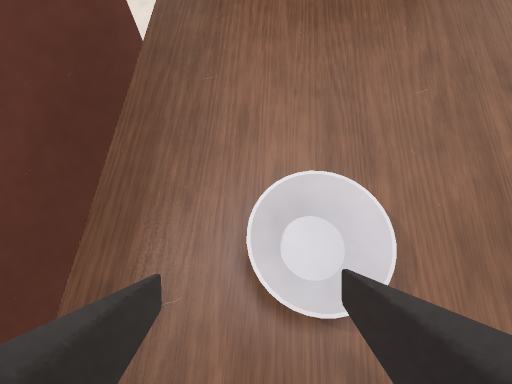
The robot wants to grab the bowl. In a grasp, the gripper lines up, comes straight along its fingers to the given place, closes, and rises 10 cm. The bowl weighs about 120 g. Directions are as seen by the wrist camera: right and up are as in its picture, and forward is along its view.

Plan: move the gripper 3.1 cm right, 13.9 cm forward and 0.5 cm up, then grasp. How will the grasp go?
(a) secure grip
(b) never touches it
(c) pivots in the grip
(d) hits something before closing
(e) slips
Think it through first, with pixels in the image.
Open fingertips: (240, 236) and (330, 234)
Their height above the table: 3.2 cm
Way in: clear.
The fingers overlap it by 2.0 cm from their tips.
Width at the pads: 1.5 cm
Once gripped, the pads press on it about 20° from head-on.
Weight: about 120 g
Center of mass: (315, 243)
That's more twist than the pads can resist.
Answer: c

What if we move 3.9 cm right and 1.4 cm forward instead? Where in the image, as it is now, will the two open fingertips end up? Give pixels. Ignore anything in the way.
(242, 282) and (405, 277)
